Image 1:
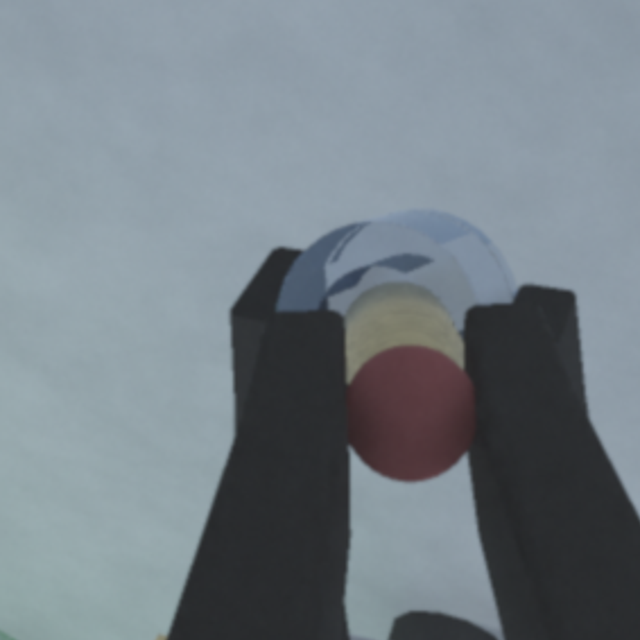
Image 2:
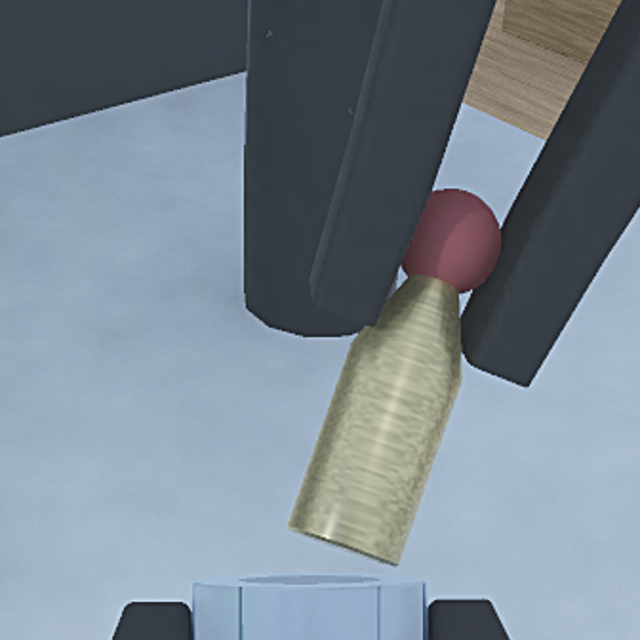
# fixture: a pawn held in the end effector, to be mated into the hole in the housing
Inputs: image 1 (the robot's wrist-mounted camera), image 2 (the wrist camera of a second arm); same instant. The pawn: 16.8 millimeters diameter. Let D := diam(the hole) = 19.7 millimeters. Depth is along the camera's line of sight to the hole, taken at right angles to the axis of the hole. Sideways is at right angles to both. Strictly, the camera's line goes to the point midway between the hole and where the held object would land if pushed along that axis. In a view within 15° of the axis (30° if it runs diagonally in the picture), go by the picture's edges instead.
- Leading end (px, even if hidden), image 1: [397, 338]
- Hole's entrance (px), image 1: [377, 332]
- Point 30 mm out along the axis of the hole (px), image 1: [299, 372]
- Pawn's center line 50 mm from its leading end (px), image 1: [411, 421]
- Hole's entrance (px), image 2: [309, 579]
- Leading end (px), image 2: [341, 548]
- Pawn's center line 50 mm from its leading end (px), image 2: [457, 218]
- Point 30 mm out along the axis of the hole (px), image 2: [308, 364]
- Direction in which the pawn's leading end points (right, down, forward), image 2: [-0.33, 0.94, -0.07]
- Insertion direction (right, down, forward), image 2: [0.01, 1.00, -0.01]
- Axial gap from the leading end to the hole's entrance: 0.0042 m
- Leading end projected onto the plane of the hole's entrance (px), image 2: [341, 579]
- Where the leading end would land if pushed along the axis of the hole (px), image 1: [406, 333]
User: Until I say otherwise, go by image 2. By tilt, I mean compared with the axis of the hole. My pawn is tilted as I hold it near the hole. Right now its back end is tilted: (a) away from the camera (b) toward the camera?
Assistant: a
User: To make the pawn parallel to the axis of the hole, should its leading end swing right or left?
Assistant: Right
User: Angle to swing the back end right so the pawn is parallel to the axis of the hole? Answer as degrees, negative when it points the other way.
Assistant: -20
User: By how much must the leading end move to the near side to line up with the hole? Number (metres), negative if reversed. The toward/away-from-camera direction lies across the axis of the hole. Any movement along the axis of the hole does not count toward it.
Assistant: 0.0008
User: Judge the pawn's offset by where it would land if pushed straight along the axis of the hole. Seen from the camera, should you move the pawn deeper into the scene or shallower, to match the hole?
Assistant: Shallower
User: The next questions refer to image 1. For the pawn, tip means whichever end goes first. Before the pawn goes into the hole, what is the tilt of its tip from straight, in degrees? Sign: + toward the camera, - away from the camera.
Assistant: -18°
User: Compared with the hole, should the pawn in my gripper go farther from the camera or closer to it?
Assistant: It should go farther from the camera.
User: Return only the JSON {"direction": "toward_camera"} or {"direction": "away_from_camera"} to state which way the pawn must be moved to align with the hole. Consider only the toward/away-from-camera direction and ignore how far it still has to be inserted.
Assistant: {"direction": "away_from_camera"}
